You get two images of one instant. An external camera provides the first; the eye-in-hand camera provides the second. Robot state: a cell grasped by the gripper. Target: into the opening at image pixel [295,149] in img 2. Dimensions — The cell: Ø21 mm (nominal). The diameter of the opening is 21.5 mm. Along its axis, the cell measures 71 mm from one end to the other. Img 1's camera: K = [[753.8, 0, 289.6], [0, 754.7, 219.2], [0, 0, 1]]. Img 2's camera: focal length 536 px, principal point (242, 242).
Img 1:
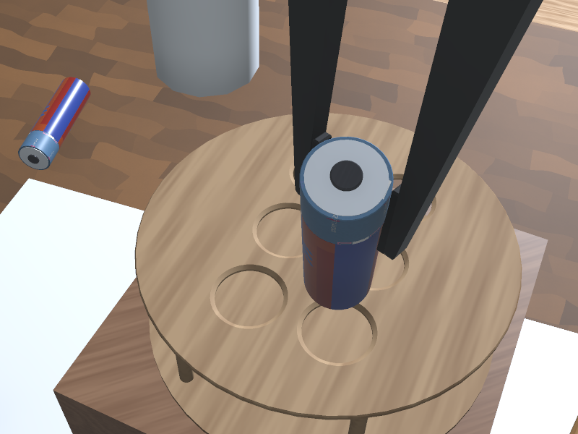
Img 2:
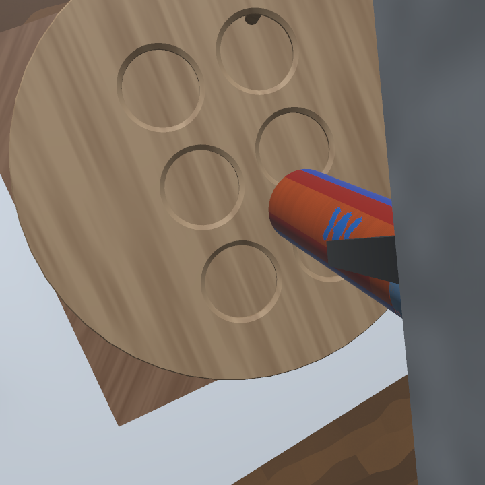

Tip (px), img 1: (337, 277)
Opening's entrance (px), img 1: (371, 259)
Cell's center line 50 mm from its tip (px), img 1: (343, 212)
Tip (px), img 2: (301, 205)
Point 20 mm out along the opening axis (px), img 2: (318, 140)
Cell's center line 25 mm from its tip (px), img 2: (349, 230)
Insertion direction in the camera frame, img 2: [-0.19, -0.07, 0.98]
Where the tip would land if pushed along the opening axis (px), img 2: (295, 205)
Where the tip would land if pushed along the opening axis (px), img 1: (336, 287)
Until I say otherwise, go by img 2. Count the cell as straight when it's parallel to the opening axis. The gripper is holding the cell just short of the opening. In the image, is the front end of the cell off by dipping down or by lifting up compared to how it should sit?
up
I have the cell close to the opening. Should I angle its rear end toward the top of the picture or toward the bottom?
Top
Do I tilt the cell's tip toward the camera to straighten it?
No.
